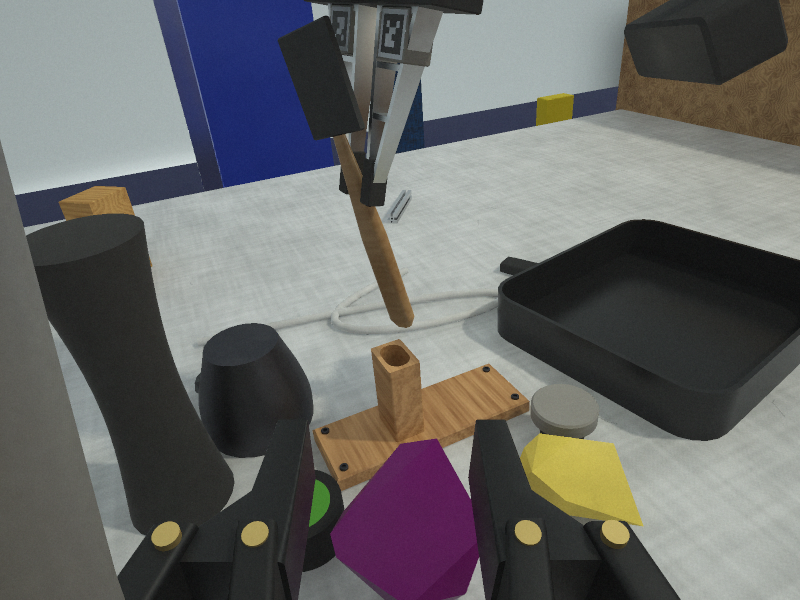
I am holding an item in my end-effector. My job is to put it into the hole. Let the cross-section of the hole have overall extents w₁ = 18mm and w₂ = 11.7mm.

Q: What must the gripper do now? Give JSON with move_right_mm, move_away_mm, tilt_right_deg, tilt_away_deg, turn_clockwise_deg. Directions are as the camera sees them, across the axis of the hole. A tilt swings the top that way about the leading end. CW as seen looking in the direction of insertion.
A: {"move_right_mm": -6.0, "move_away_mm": -1.0, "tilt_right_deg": 13, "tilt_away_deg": -7, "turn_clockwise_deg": 23}
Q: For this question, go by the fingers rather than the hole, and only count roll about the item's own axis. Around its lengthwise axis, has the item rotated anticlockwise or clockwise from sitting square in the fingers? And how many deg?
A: 16° anticlockwise
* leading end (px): (404, 324)
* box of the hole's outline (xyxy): [379, 344, 409, 366]
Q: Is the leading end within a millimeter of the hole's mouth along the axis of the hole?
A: no
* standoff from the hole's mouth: 15.9 mm
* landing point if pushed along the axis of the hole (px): (407, 352)
